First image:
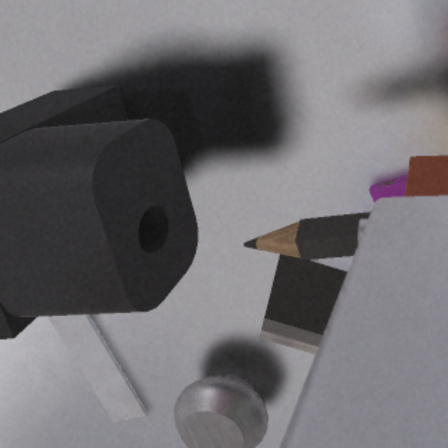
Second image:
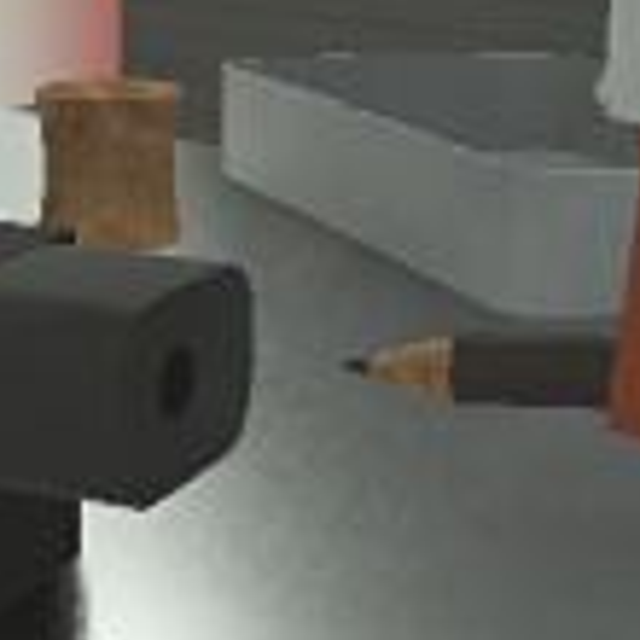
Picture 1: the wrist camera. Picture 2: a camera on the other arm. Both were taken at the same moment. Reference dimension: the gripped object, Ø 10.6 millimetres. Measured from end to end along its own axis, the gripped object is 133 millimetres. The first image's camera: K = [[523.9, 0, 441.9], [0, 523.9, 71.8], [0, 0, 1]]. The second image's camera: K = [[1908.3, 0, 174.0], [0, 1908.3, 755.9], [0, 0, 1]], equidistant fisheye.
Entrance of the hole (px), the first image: (154, 229)
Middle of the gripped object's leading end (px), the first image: (245, 244)
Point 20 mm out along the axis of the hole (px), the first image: (227, 225)
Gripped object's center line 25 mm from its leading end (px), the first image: (339, 235)
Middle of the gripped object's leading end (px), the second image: (344, 365)
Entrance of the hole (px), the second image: (177, 382)
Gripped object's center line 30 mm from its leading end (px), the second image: (549, 370)
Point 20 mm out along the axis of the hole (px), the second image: (298, 401)
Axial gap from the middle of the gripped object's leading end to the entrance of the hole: 27.6 mm
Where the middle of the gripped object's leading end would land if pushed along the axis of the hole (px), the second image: (173, 340)
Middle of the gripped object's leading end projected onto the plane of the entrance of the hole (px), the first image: (138, 250)
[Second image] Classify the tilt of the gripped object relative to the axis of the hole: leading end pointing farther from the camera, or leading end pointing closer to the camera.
Closer
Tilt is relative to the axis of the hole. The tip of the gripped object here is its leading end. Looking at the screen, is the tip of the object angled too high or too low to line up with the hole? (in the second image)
Too low
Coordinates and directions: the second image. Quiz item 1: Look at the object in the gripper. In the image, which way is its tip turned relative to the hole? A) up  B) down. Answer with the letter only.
B
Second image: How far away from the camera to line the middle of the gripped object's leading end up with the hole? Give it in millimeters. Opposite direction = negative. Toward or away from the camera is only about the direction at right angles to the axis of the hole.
+3.5
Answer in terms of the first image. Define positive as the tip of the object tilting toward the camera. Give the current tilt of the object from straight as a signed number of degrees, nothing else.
-8
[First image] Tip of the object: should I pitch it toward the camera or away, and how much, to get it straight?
Toward, 8°
